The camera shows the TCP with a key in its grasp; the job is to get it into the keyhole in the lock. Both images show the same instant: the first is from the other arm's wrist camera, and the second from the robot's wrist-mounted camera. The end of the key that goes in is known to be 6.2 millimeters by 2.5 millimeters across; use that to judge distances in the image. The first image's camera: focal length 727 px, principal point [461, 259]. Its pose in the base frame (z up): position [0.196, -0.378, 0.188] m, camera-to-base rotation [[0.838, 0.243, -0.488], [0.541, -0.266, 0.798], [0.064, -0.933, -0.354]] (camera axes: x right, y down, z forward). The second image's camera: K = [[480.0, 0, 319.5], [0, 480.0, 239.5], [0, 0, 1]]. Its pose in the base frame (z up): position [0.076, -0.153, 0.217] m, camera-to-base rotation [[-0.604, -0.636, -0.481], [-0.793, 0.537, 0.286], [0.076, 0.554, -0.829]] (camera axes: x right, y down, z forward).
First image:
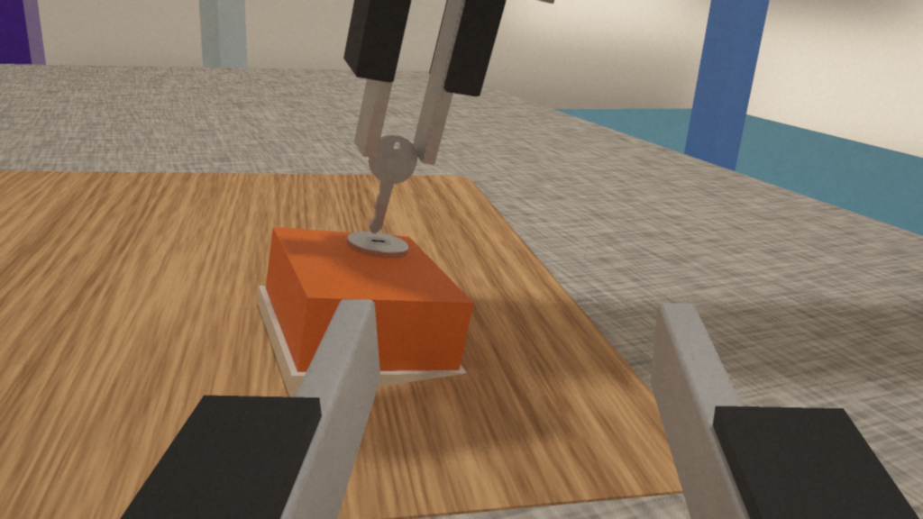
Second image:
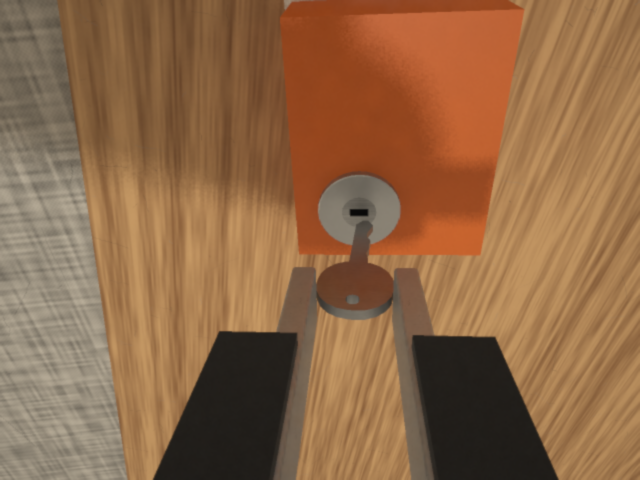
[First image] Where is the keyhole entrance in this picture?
[378, 241]
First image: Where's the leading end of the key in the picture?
[373, 232]
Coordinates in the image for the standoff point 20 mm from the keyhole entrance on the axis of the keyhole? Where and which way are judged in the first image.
[385, 200]
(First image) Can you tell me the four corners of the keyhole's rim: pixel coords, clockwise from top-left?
[370, 239], [384, 240], [385, 242], [372, 241]
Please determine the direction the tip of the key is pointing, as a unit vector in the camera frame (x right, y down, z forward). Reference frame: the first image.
[-0.29, 0.92, 0.26]
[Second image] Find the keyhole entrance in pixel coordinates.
[359, 212]
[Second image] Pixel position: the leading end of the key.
[365, 223]
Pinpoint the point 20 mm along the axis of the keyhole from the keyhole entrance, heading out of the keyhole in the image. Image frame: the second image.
[359, 244]
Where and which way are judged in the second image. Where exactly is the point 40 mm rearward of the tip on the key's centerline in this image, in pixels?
[353, 296]
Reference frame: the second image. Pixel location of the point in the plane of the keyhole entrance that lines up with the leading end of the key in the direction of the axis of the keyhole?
[365, 218]
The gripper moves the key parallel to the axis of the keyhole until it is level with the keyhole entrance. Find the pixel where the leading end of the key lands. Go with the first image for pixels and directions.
[372, 239]
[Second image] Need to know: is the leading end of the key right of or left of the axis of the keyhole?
right
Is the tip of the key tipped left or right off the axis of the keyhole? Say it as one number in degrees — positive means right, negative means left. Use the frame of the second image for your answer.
6
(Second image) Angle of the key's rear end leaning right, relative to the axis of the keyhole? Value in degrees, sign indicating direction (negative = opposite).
-6
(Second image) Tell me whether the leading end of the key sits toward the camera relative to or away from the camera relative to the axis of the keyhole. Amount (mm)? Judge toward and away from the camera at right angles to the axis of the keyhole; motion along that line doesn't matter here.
away, 2.6 mm
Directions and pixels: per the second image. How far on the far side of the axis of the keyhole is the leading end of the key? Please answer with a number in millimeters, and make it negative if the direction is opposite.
2.6
